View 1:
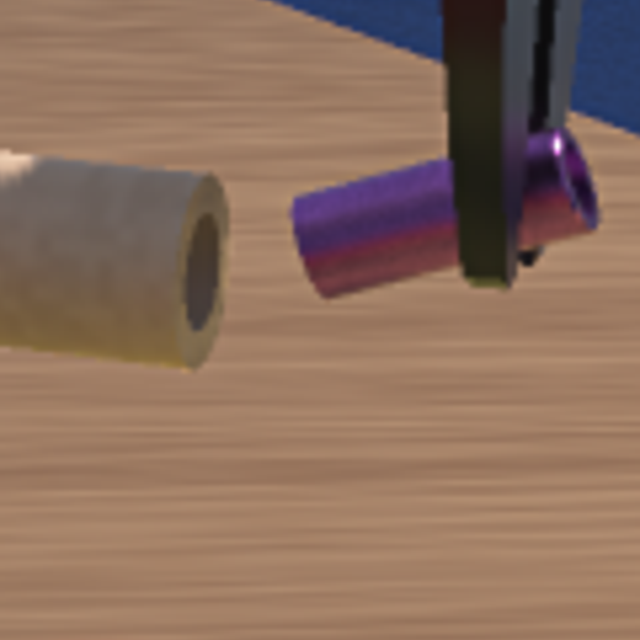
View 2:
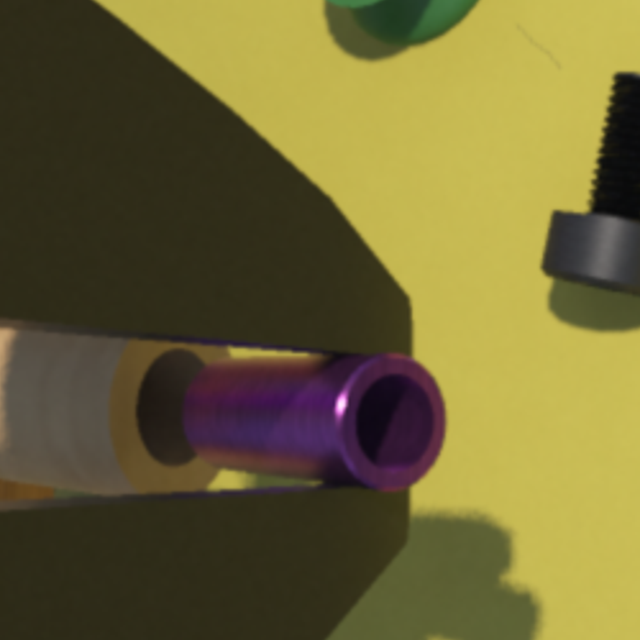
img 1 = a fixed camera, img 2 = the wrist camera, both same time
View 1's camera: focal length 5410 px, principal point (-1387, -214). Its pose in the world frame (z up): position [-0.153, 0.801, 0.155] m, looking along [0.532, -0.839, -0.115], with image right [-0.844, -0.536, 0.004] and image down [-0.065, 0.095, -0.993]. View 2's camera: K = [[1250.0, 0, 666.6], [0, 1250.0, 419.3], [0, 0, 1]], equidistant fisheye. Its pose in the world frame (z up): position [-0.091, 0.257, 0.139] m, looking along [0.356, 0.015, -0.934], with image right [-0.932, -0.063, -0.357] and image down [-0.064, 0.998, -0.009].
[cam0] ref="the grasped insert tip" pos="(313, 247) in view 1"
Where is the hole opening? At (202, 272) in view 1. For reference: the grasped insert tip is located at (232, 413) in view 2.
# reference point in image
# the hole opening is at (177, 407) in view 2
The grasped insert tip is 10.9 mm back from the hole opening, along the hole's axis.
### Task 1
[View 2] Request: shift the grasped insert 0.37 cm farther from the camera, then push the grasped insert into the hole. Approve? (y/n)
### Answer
No. Tilt the grasped insert's back end 21° farther from the camera, pivoting on its tip. Then make that move, and guide it straight in.
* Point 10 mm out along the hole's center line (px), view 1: (302, 283)
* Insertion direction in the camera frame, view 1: [-0.84, -0.07, 0.53]
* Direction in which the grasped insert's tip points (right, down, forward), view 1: [-0.81, 0.29, 0.52]
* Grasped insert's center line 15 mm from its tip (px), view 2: (315, 418)
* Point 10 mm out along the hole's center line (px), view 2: (250, 413)
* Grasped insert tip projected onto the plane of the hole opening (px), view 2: (152, 406)
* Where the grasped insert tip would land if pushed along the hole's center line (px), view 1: (203, 235)
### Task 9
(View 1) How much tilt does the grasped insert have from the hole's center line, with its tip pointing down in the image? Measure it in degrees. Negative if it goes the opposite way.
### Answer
21
